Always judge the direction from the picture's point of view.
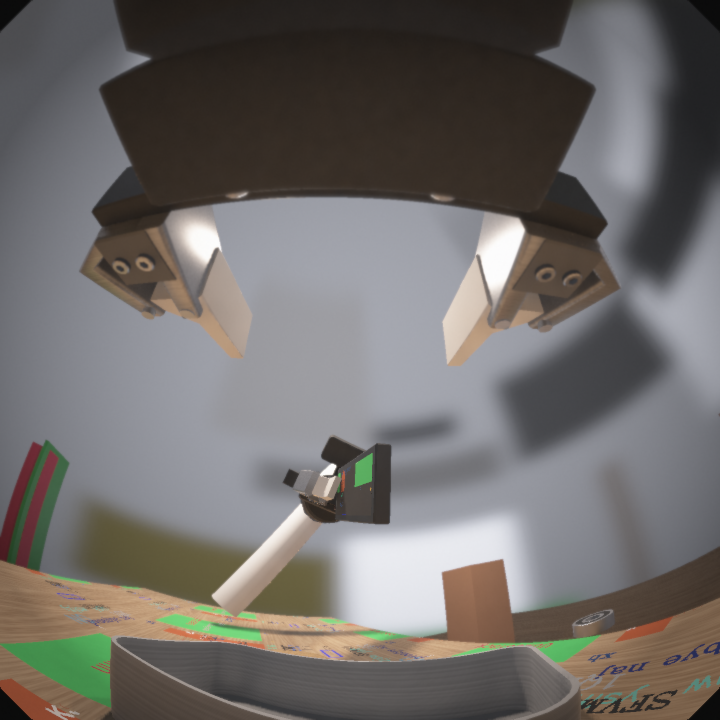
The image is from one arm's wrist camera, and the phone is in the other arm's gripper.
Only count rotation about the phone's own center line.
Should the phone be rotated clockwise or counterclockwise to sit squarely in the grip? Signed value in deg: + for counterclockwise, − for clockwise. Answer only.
-19

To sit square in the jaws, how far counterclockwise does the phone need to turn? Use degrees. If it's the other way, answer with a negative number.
-19
